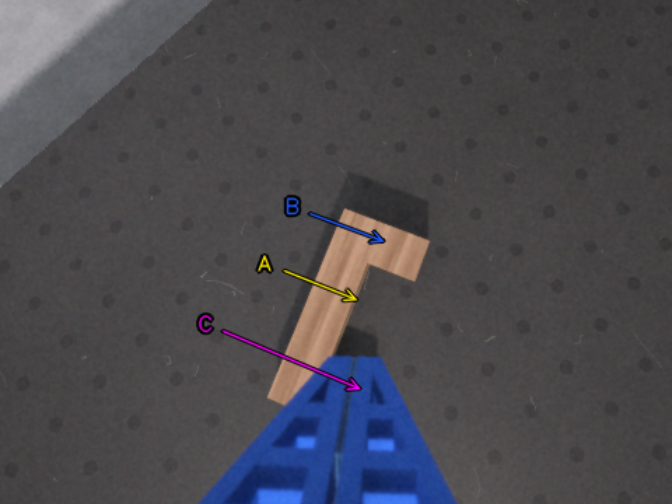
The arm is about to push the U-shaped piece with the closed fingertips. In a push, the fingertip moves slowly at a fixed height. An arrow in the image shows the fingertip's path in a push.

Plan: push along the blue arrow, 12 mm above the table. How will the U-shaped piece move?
It slides, and turns clockwise by about 25° (seen from above).

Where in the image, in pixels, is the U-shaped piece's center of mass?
[344, 312]
